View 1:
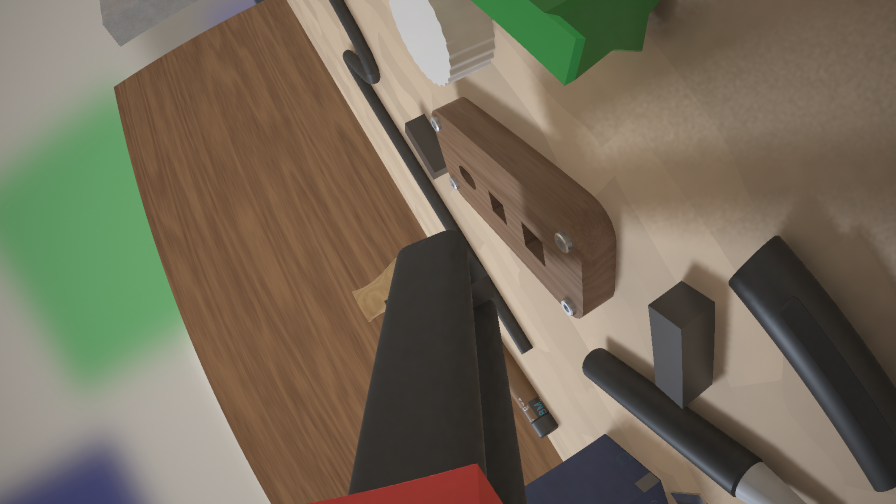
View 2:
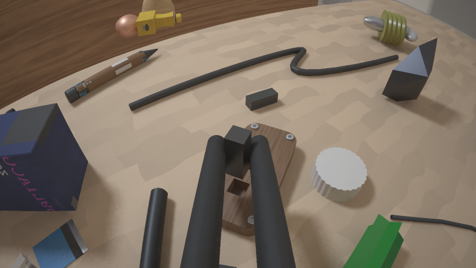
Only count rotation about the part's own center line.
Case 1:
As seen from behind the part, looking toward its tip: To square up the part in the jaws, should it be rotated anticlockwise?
yes
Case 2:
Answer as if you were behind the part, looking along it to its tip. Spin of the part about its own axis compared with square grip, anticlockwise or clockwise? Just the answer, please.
clockwise
